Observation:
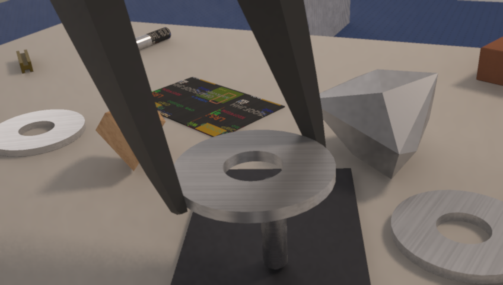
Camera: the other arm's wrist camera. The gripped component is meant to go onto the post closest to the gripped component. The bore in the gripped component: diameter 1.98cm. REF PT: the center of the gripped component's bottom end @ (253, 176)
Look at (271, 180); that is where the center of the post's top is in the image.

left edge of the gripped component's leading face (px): (173, 180)
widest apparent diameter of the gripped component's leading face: 162 px
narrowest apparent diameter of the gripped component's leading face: 84 px
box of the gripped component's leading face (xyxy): [173, 139, 335, 223]
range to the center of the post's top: 17.6 cm
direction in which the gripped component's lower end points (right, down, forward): [0.06, 0.89, 0.45]
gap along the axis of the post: 1 mm
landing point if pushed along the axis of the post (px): (254, 180)
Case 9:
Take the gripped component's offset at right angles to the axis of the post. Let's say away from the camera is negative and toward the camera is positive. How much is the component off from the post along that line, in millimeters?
-1 mm
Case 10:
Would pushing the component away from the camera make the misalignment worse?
Yes
